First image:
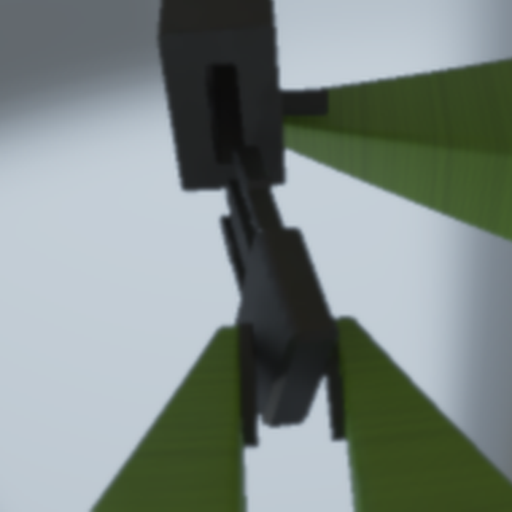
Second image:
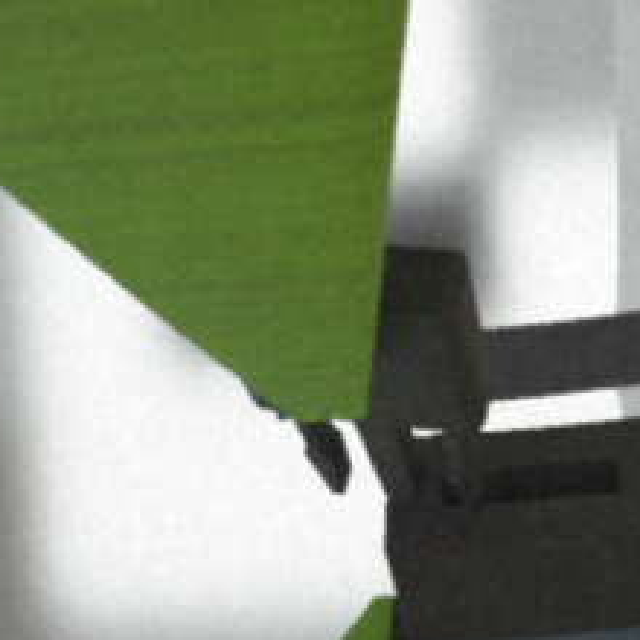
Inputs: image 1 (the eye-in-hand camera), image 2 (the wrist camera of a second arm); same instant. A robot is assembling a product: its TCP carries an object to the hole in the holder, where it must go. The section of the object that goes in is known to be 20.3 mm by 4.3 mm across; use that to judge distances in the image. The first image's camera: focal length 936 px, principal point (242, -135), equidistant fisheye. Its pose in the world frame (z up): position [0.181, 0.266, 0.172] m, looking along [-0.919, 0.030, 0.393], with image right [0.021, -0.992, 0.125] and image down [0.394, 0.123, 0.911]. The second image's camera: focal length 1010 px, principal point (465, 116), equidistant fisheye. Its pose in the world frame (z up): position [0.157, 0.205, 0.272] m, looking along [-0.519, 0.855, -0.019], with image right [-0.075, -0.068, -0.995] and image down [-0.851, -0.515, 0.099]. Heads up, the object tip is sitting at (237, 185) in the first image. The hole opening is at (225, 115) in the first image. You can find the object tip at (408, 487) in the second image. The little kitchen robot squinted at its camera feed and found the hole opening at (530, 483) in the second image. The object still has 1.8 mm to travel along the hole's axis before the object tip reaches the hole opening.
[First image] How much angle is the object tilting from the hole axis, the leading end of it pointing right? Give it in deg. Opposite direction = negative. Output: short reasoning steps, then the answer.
Leading end at (237, 185)
30 mm back along its center line: (280, 323)
If it were straight, that would be at (241, 324)
The difference has a component of 39.1 px right
At about 6.89 px/mm, that's 39.1 / 6.89 = 5.7 mm
Its tail end leans asin(5.7 / 30) = 11° that way, so its leading end points left
So: -11

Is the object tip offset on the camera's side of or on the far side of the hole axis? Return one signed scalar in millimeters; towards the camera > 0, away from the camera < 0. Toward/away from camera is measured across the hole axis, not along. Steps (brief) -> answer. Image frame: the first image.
The first image: leading end at (237, 185), hole at (225, 115)
The second image: leading end at (408, 487), hole at (530, 483)
Let g be the gap along the axis, d the offset away from the first image's camera, and s the offset to the right in the first image
s ≈ 1.8 mm
In the first image it looks 12.0 mm out along the axis: 0.64 g + 0.77 d - 0.01 s = 12.0
In the second image it looks -14.2 mm across the axis (right is positive): -1.0 d - 0.07 s = -14.2
Solving: g = 1.8 mm, d = 14.1 mm
So: -14.1

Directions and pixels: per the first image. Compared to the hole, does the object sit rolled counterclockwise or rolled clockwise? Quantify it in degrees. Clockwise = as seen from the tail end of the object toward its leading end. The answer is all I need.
clockwise, 13°

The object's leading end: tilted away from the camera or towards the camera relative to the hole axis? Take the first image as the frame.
towards

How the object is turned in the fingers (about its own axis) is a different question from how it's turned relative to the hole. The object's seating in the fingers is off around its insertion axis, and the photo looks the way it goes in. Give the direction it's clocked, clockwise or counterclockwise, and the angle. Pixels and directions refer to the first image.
clockwise, 13°

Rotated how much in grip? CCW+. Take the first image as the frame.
-13°

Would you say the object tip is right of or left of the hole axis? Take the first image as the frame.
right

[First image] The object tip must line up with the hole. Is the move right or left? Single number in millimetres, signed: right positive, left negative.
-1.8
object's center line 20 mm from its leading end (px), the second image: (373, 399)
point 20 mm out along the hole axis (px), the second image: (521, 366)
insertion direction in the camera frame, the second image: [0.09, 0.85, 0.52]
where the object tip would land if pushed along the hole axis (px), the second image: (410, 497)
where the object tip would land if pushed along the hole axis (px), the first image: (237, 178)
